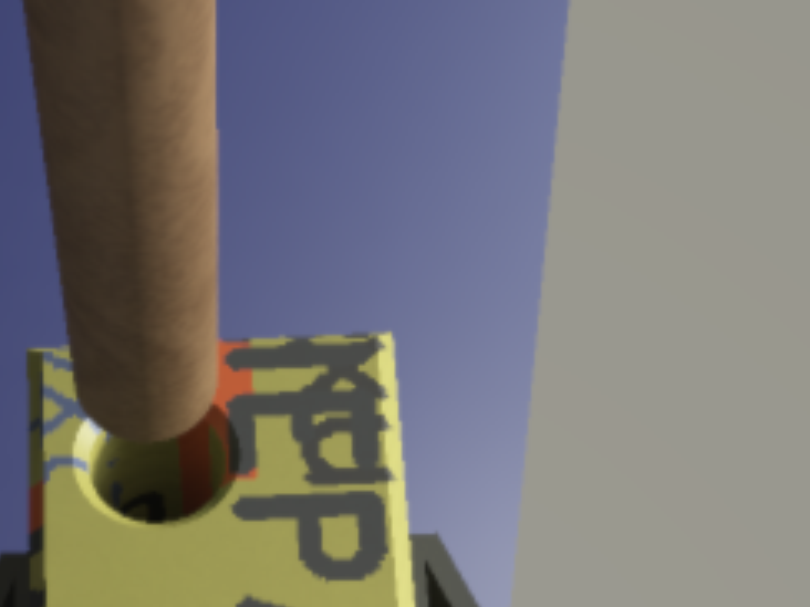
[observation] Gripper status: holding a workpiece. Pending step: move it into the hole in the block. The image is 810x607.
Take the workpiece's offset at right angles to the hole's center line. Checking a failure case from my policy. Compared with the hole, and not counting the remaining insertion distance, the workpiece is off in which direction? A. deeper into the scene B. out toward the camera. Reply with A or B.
B
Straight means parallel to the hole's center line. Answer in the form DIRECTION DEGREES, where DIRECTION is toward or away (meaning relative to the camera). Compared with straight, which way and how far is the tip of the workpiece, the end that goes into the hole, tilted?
away 4
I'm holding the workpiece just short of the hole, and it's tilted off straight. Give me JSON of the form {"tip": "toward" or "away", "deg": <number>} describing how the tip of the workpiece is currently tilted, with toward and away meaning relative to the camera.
{"tip": "away", "deg": 4}
